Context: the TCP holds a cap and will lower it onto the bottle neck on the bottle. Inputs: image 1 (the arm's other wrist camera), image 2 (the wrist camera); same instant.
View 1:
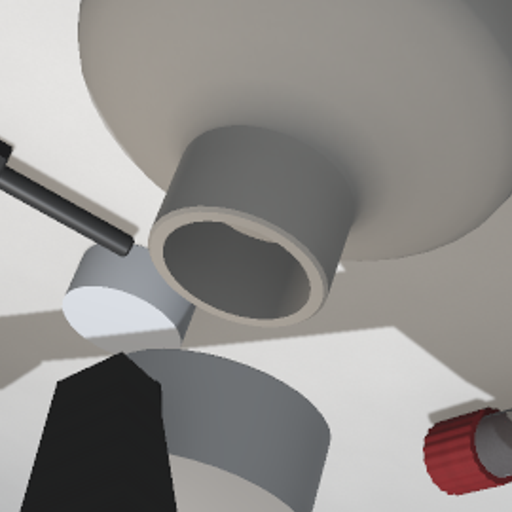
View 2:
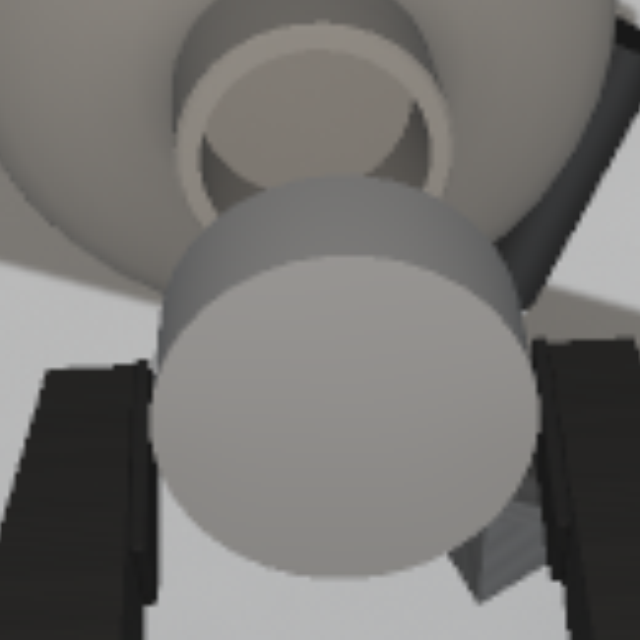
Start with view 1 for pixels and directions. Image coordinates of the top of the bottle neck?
(236, 272)
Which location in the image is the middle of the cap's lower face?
(216, 410)
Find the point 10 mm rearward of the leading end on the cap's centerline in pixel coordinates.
(192, 488)
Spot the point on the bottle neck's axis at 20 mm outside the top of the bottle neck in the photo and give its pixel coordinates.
(185, 406)
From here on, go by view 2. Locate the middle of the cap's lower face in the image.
(341, 335)
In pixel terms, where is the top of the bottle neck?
(316, 158)
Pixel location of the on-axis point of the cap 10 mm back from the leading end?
(345, 408)
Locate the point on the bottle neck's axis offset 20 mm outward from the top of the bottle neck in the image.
(337, 274)
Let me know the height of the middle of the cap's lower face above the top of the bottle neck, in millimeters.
20.9 mm
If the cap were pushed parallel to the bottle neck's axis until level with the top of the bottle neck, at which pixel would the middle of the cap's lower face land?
(319, 209)
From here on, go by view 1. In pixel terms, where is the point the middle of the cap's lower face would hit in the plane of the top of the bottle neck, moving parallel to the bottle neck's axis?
(267, 268)
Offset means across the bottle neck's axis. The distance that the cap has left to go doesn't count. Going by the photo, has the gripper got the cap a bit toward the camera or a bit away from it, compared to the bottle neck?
A bit toward the camera, 3.3 mm.
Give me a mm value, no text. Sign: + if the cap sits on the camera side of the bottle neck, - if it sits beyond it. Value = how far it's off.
3.3
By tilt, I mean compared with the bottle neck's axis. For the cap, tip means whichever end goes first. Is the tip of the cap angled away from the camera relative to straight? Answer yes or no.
no
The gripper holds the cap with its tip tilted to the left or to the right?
The tip is tilted to the left.
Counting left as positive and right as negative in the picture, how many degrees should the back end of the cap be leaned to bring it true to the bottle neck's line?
3°
